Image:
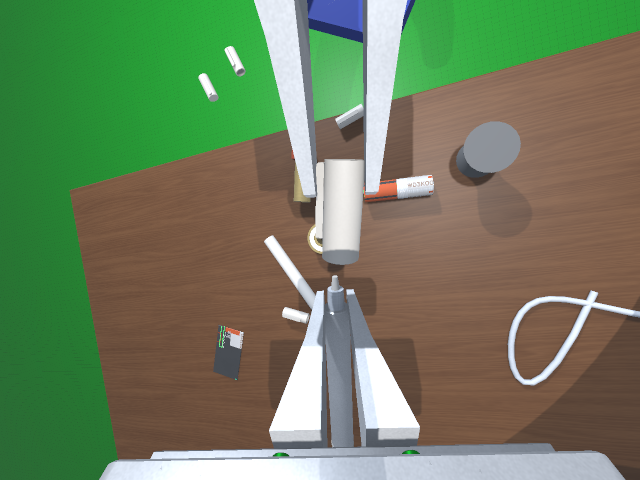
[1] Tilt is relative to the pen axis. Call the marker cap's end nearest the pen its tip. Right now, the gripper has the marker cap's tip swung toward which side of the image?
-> Left
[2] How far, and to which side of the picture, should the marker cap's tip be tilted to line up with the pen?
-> 4° to the right
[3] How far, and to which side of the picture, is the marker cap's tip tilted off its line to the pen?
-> 4° to the left
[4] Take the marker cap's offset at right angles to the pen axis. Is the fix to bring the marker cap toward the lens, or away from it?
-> Away from the lens, 43 mm.
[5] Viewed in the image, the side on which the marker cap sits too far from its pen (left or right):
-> Right
